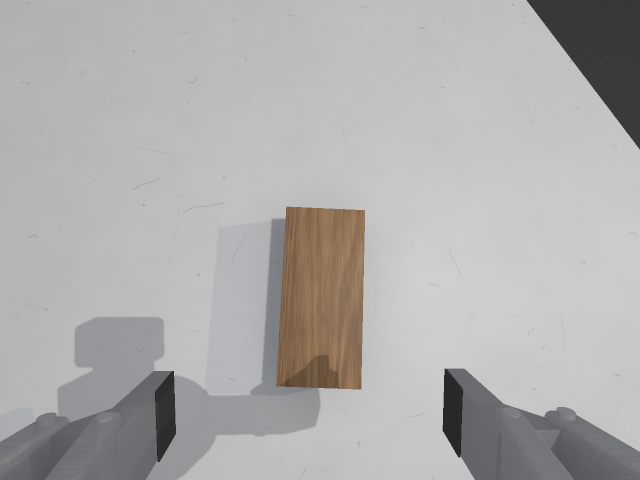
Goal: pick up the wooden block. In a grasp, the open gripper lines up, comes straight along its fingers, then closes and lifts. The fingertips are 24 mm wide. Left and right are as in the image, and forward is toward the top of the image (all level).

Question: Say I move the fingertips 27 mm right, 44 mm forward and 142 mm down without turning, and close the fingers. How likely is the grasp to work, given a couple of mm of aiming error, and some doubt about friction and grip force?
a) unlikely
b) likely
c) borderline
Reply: c
